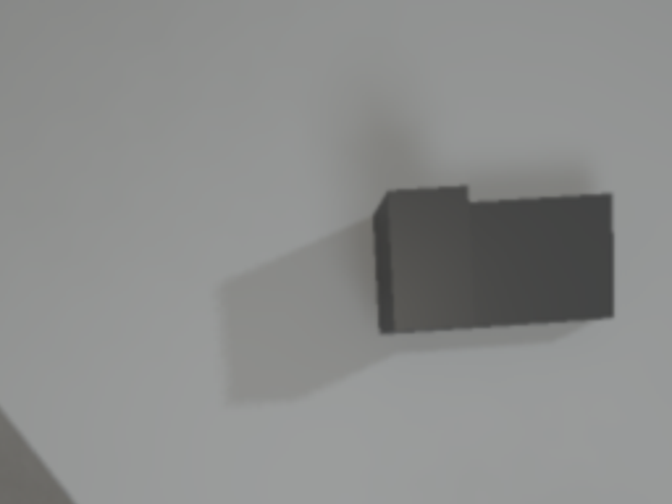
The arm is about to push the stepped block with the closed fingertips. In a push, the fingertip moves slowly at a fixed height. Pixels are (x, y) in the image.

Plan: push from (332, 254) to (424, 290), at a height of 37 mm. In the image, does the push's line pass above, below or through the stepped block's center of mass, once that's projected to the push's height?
Below it

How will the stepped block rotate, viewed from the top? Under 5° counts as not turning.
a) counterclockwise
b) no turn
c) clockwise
a
